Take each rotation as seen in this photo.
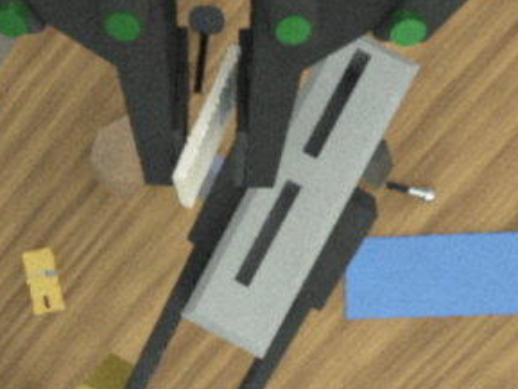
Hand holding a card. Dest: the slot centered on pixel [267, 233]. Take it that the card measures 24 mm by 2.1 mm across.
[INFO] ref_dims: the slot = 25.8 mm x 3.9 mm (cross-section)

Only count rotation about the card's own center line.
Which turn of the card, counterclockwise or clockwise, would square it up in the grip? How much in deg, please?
22.4 deg counterclockwise
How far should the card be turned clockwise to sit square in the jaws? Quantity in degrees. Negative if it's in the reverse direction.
-22.4
